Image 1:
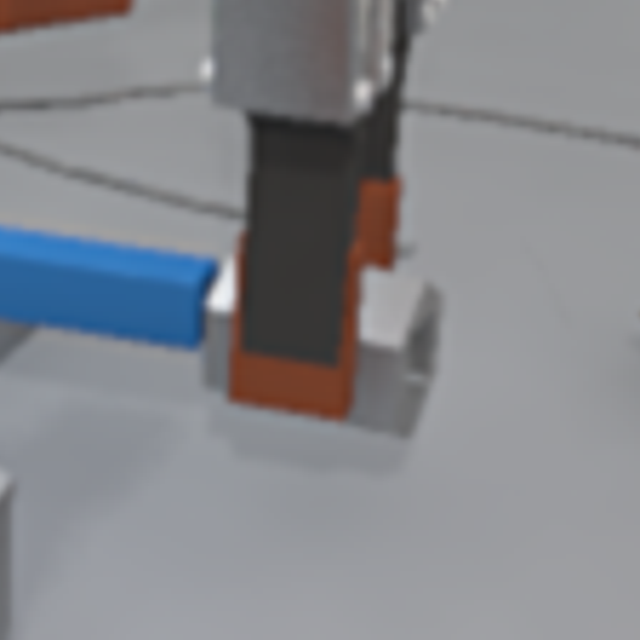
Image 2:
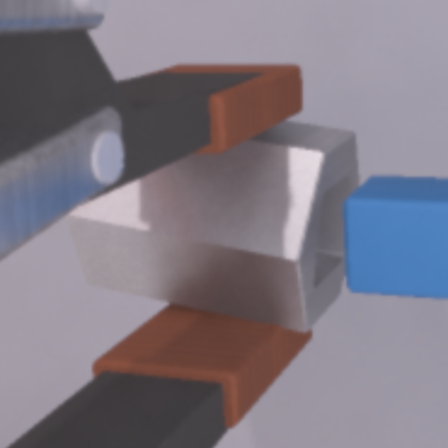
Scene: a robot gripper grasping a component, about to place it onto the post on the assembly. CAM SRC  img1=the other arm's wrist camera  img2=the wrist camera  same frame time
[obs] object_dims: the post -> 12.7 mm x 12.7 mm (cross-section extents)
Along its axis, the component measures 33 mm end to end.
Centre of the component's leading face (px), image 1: [232, 319]
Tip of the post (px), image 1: [210, 305]
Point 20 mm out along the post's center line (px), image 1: [325, 323]
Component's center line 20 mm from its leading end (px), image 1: [344, 344]
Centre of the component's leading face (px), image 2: [332, 229]
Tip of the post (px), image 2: [356, 231]
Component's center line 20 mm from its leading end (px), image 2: [198, 203]
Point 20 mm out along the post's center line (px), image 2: [218, 224]
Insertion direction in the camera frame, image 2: [0.96, 0.00, -0.29]
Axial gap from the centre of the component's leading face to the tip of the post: 3.9 mm
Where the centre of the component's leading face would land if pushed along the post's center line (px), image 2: [360, 230]
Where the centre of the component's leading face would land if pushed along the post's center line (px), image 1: [210, 315]

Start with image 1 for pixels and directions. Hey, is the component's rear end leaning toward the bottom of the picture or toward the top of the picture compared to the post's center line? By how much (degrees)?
3 deg down

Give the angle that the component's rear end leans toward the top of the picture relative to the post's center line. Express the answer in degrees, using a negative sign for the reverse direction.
-3

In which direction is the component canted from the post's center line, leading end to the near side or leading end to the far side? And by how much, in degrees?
7 deg to the far side

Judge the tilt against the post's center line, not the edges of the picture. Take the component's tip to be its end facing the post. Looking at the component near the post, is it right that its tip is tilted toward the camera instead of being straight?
No

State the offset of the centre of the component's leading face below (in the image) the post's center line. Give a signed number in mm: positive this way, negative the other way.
1.7

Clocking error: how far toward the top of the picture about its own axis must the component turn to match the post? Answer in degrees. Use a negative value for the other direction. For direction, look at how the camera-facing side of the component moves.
1

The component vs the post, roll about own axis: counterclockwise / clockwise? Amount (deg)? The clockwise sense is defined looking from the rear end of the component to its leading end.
1 deg counterclockwise

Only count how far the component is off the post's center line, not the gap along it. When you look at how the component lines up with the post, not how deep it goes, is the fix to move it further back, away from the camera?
No

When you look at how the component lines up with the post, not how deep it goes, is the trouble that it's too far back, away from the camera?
Yes
